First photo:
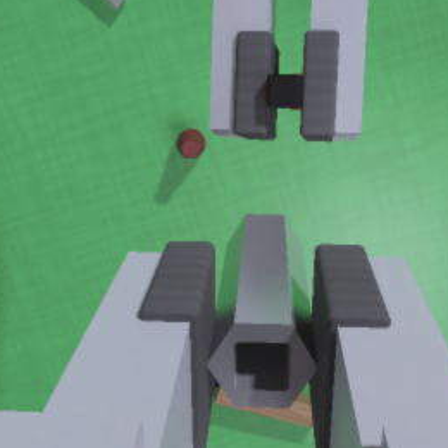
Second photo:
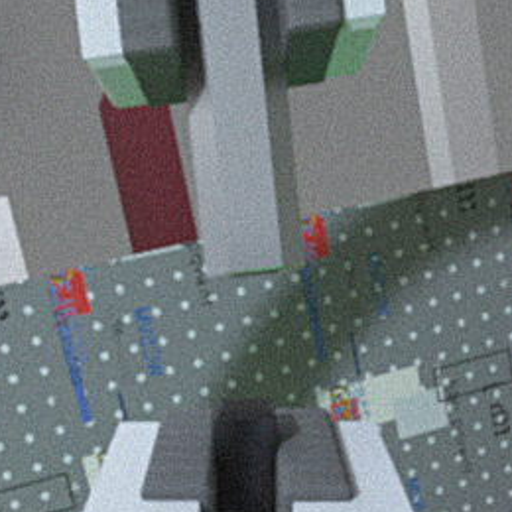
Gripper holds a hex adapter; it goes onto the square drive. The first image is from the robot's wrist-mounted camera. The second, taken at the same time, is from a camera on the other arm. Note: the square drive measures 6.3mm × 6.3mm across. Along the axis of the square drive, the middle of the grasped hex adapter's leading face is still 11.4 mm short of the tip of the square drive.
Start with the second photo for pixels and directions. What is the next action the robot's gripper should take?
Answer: Swing the hex adapter's rear end 6° right and 8° closer to the camera, pivoting on its leading end. Move the hex adapter 1 mm left and 27 mm closer to the camera. Then guide it straight on.
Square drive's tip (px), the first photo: (283, 91)
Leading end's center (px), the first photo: (264, 244)
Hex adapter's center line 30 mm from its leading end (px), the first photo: (262, 327)
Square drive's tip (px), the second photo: (245, 404)
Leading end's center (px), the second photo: (256, 273)
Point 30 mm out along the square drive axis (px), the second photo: (243, 99)
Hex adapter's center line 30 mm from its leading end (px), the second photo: (231, 47)
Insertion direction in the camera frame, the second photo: [0.02, 0.97, 0.24]
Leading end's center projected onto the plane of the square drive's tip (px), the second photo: (256, 355)
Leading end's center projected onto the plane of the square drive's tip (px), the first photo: (270, 231)
